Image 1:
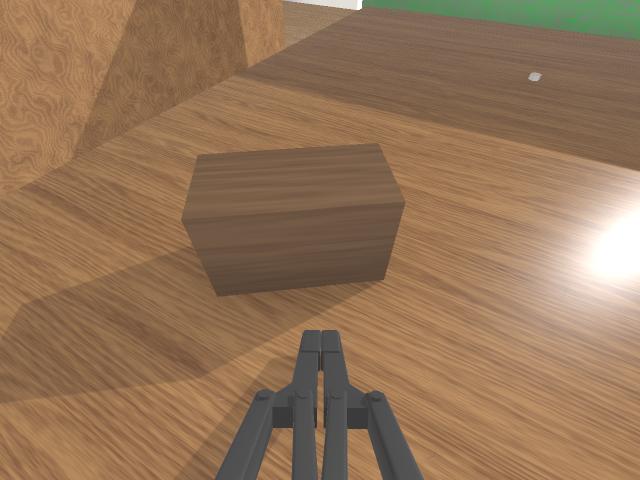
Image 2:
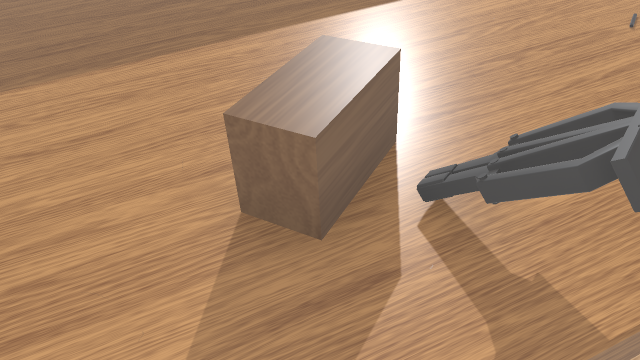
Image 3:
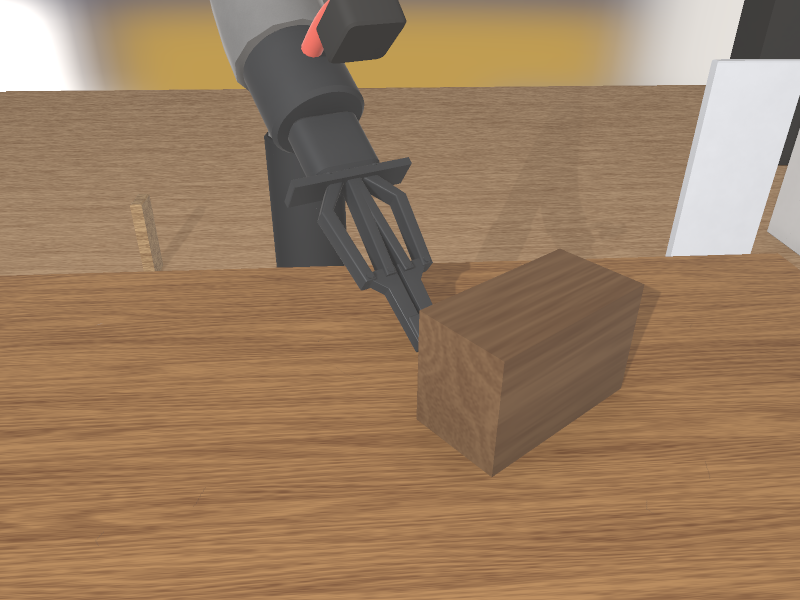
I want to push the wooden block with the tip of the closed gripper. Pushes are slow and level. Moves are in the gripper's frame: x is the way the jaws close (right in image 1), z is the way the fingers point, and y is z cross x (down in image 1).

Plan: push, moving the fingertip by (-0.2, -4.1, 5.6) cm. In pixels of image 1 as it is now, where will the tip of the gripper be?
(318, 245)

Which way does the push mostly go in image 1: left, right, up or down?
up

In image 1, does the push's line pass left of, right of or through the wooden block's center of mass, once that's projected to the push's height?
Right of it

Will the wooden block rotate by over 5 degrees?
Yes.
